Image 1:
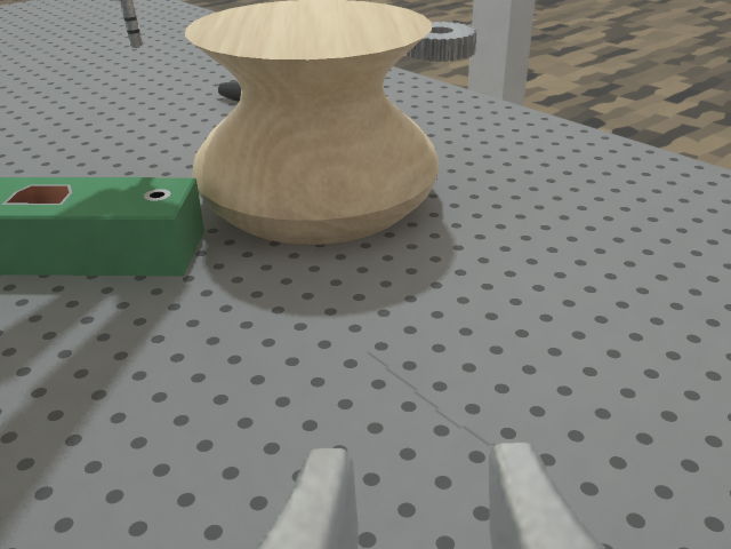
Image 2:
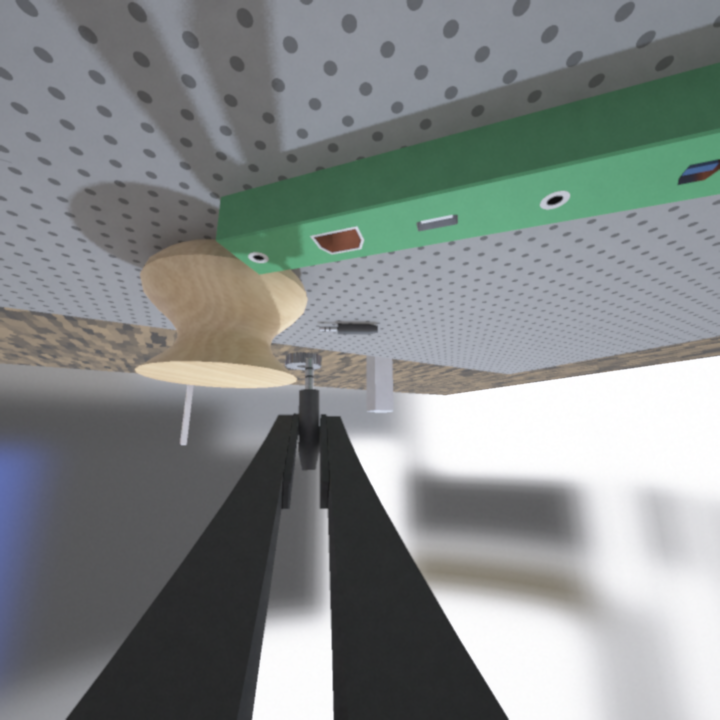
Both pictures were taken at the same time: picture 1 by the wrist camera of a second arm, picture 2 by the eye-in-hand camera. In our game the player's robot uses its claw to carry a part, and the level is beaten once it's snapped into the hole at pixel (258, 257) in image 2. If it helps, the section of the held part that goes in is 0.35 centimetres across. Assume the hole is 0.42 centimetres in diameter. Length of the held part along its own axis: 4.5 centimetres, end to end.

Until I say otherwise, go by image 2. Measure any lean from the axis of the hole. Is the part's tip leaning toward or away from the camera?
It's leaning away from the camera.

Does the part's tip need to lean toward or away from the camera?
It needs to lean toward the camera.

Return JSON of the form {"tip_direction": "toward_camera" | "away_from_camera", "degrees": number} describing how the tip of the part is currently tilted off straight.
{"tip_direction": "away_from_camera", "degrees": 3}

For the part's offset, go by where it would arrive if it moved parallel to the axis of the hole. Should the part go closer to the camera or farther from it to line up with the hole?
Closer

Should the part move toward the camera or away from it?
toward

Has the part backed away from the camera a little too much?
Yes

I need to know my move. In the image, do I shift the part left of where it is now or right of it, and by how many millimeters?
Left of it, 22.0 mm

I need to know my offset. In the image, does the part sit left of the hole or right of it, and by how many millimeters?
Right of it, 22.0 mm
